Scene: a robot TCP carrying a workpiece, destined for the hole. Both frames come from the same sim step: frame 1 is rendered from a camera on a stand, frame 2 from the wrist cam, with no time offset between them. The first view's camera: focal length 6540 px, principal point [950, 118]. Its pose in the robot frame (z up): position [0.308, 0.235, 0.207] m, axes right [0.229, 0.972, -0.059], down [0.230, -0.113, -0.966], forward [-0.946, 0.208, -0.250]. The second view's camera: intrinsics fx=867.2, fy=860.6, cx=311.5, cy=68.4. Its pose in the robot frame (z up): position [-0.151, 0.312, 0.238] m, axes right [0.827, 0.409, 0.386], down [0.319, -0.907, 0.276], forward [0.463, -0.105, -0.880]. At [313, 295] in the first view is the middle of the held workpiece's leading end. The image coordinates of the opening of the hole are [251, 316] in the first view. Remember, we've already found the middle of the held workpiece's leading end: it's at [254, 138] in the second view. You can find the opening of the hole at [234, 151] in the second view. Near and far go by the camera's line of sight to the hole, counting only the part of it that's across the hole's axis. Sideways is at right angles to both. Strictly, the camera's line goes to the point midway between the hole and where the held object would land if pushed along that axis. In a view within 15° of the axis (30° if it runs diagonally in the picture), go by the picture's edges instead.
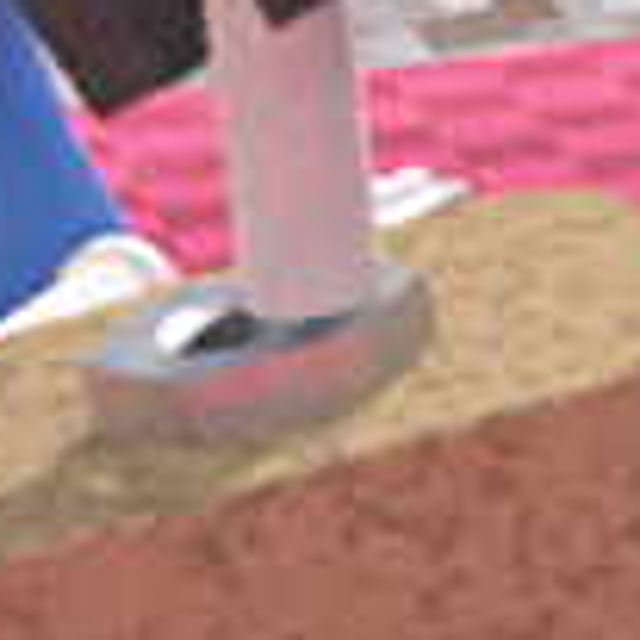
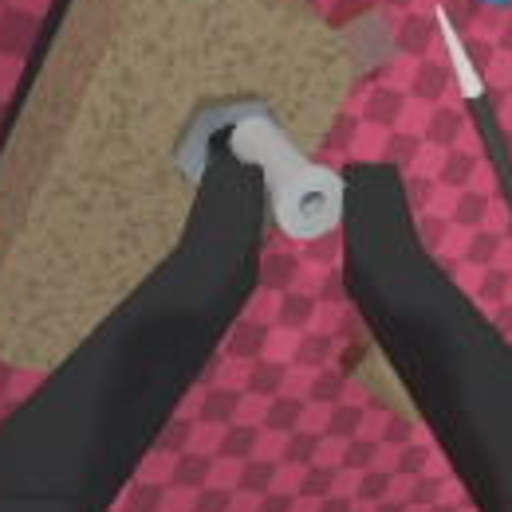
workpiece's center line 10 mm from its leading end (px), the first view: [295, 141]
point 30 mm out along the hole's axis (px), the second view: [280, 247]
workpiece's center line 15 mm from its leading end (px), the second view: [284, 172]
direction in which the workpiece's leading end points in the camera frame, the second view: [-0.40, -0.32, 0.86]
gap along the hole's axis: 0.8 mm
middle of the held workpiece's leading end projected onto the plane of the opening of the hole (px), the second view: [253, 136]
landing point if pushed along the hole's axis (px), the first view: [316, 306]

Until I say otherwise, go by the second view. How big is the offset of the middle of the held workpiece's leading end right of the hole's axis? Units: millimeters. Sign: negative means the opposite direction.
+4.3

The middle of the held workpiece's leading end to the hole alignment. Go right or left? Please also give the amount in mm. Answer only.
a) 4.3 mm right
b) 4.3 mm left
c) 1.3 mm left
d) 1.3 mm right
b

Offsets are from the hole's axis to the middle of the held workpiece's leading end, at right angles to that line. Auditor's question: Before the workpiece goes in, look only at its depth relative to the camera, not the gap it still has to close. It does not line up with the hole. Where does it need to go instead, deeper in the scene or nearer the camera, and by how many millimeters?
Deeper in the scene, 1.1 mm

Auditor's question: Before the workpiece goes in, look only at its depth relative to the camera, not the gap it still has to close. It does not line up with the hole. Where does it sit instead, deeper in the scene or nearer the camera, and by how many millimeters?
Nearer the camera, 1.1 mm

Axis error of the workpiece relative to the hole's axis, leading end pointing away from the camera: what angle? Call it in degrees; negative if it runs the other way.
+4

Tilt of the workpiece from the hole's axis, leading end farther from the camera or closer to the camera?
farther

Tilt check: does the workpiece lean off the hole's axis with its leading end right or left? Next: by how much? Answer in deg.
7° left

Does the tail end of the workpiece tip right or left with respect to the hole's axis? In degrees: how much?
7° right

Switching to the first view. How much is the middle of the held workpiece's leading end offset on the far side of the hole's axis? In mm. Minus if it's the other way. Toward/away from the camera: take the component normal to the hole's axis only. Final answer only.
-1.7
